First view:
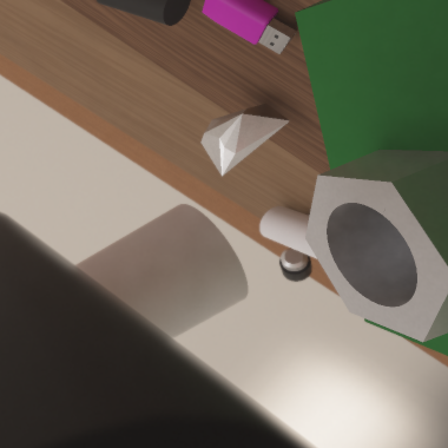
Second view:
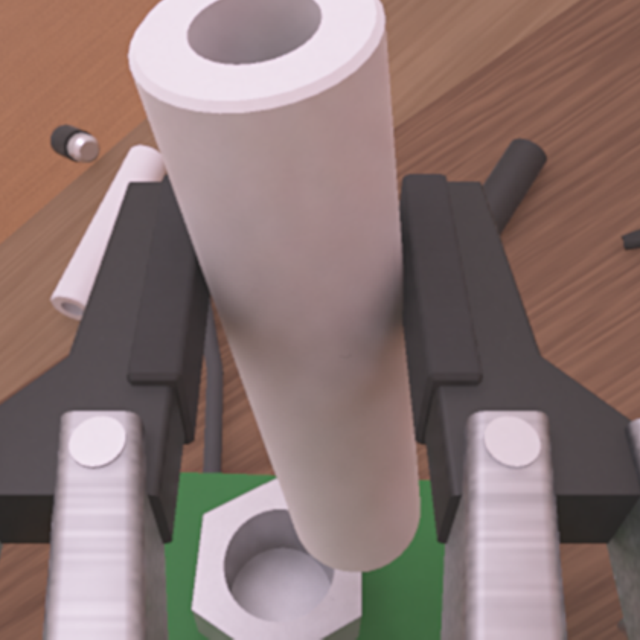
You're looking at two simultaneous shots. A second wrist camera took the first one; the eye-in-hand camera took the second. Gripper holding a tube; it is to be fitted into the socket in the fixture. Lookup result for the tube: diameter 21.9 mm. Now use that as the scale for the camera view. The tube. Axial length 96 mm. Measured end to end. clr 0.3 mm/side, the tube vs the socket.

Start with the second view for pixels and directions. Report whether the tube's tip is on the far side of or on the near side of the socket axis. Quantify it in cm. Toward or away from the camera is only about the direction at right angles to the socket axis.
Near side, 0.15 cm
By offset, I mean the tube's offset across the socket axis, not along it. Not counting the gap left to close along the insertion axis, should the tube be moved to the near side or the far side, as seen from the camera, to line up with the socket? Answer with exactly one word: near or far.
far
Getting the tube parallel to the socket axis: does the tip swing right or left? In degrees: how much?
Left, 8 degrees
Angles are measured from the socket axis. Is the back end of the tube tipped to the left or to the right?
left
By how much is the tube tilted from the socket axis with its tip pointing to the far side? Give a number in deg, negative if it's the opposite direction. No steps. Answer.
1
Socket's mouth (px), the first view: [368, 255]
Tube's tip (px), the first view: [209, 252]
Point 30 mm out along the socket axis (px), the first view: [221, 313]
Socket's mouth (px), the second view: [279, 562]
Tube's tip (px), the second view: [355, 506]
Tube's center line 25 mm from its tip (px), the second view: [340, 435]
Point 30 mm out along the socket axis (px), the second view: [275, 494]
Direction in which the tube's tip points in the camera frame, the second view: [0.14, 0.68, 0.72]
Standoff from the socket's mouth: 2.95 cm
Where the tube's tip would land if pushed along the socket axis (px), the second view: [348, 572]
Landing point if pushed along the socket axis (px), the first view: [359, 190]
